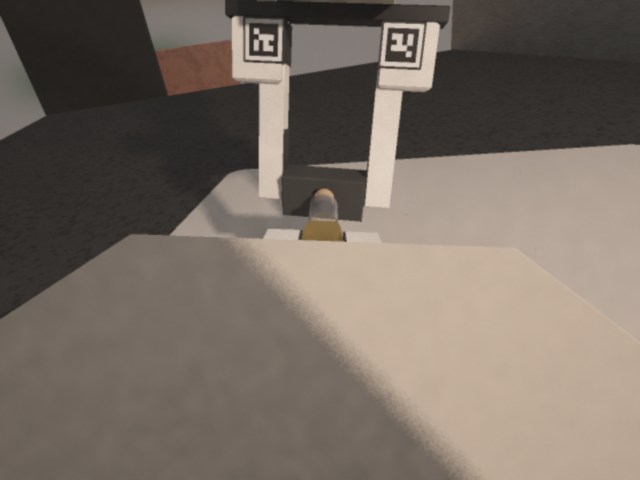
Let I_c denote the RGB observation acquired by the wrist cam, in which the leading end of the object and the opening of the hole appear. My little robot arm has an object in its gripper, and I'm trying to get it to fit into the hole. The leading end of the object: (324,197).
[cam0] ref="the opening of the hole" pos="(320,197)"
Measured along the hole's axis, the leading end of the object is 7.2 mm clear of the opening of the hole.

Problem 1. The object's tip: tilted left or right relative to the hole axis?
left

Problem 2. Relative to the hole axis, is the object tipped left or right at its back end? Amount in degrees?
6° right

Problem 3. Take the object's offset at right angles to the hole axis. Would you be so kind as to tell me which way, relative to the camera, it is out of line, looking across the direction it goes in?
Toward the camera

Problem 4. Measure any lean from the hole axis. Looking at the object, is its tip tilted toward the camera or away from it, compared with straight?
away

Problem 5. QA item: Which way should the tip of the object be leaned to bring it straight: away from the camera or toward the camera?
The tip should be leaned 2° toward the camera.

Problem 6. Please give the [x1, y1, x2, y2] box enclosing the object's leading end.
[314, 189, 333, 206]

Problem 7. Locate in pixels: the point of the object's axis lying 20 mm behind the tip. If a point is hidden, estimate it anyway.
(323,218)

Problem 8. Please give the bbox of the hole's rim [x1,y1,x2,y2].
[310, 188, 329, 206]

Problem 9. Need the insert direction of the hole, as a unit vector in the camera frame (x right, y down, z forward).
[0.14, -0.49, 0.86]

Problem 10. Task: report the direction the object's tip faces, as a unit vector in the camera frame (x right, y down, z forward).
[0.02, -0.49, 0.87]

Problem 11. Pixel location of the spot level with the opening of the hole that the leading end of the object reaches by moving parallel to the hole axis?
(326,191)
